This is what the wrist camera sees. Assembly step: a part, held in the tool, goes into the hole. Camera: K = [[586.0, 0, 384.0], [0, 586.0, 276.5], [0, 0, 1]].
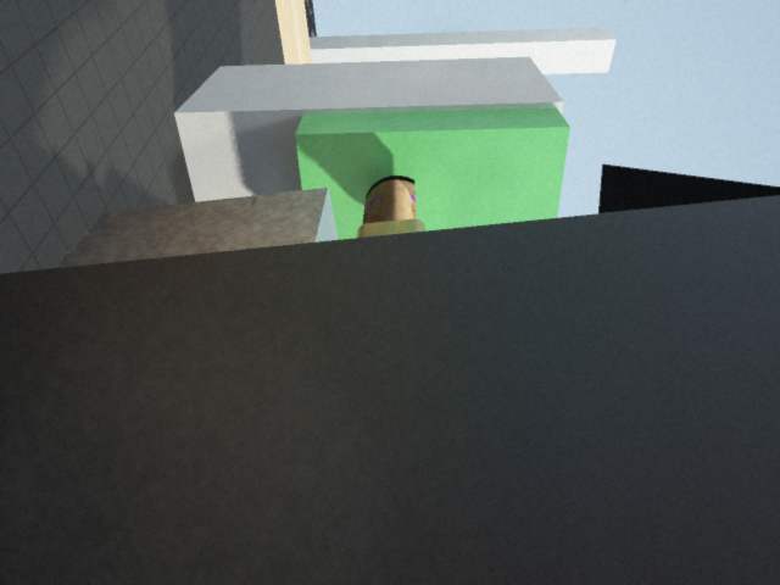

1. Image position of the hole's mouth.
(396, 204)
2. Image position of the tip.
(396, 208)
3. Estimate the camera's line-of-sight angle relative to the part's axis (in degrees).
27.2 deg
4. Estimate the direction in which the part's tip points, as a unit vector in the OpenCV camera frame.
[0.02, -0.56, 0.83]
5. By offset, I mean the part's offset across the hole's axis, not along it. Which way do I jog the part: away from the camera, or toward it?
away
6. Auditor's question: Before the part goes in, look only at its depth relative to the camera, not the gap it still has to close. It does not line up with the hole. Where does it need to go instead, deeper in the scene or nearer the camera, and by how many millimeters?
Deeper in the scene, 0.9 mm
